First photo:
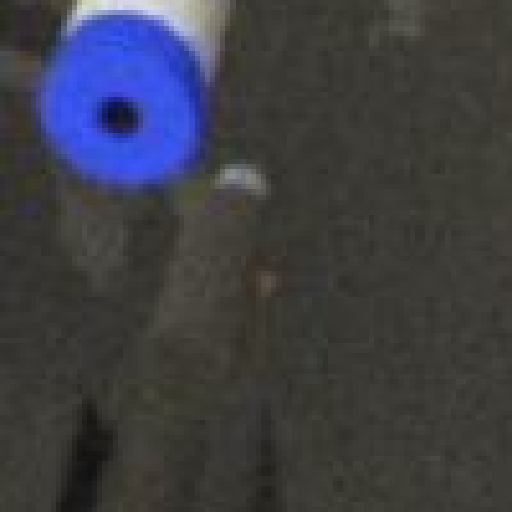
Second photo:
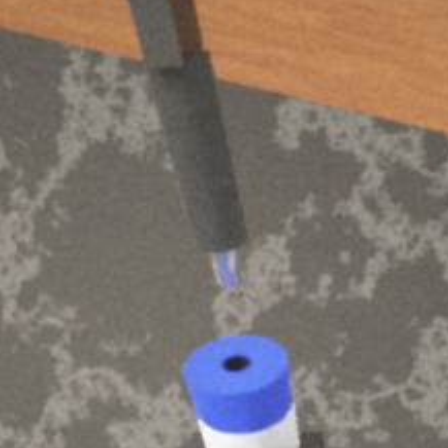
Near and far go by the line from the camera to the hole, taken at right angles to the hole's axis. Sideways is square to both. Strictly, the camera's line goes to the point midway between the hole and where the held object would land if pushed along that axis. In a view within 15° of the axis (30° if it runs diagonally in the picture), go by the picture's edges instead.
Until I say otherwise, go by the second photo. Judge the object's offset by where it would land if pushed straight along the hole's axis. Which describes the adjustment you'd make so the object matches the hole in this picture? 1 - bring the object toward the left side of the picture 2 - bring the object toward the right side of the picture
1

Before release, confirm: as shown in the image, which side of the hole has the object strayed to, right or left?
Right

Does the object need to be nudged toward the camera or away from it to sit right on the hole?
Toward it

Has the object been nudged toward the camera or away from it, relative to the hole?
Away from it

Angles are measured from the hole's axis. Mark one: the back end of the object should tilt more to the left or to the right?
right

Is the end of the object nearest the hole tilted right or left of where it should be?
right
